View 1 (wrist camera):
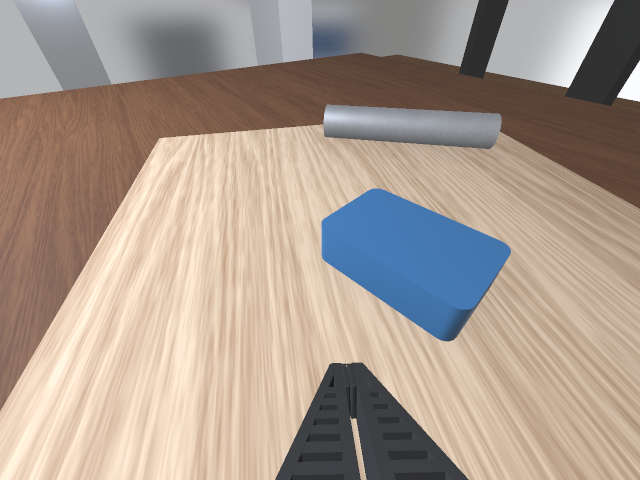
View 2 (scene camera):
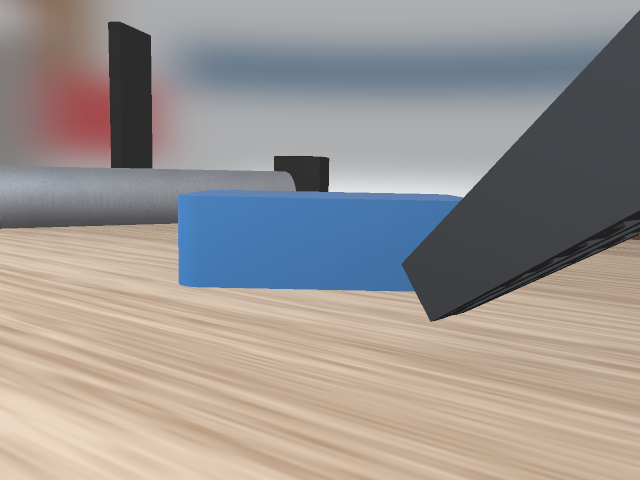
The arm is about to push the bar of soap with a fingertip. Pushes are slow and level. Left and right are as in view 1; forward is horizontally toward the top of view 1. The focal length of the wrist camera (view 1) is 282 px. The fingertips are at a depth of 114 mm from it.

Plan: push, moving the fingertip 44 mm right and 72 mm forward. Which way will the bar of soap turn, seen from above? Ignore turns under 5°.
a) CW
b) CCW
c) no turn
b

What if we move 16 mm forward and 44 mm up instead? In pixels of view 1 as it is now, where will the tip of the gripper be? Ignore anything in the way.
(349, 274)

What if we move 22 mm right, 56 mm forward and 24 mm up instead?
(384, 241)

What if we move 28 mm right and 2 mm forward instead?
(414, 371)

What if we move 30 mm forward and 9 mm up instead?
(343, 303)
